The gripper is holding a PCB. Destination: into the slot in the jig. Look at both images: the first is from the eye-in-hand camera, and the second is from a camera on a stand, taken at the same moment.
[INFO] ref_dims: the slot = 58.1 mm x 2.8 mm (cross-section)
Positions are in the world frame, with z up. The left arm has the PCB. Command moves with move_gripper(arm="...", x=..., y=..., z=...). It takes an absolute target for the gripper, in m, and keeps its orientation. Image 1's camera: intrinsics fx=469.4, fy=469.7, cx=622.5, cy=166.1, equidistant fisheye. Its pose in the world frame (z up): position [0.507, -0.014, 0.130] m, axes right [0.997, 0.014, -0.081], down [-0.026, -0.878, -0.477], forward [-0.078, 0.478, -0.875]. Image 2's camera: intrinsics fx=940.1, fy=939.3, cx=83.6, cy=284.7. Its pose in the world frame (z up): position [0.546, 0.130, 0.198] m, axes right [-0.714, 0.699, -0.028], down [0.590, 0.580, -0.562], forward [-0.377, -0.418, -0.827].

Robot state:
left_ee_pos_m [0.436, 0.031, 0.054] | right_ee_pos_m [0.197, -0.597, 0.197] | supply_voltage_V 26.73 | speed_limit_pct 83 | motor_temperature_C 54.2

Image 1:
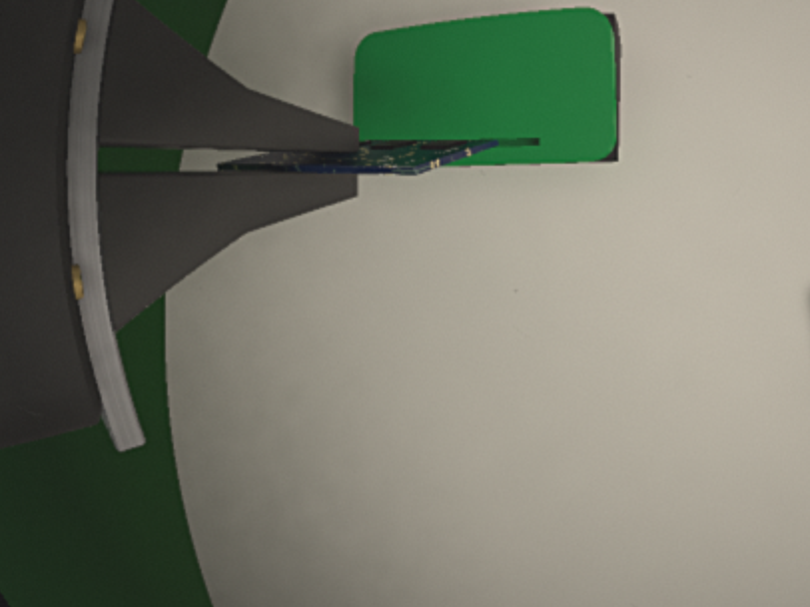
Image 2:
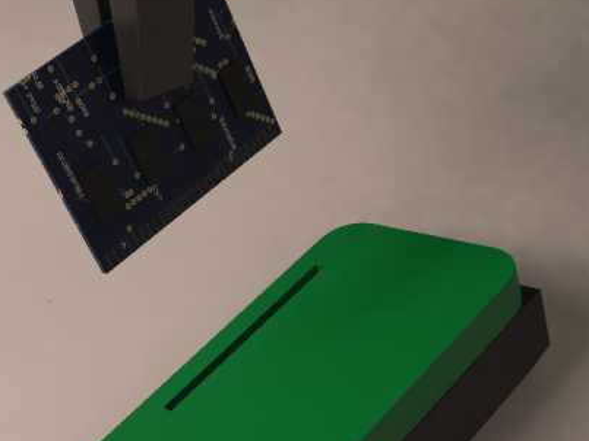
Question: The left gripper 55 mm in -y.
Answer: move_gripper(arm="left", x=0.436, y=-0.024, z=0.054)
